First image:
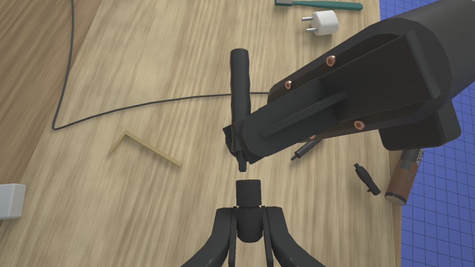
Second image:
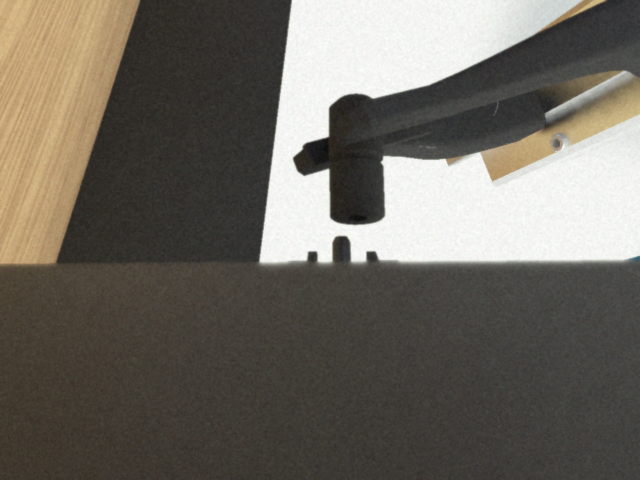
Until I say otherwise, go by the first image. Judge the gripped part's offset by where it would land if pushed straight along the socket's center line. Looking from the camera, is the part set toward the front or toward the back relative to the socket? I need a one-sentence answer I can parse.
It is set toward the back.

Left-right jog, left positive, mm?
-2.3 mm
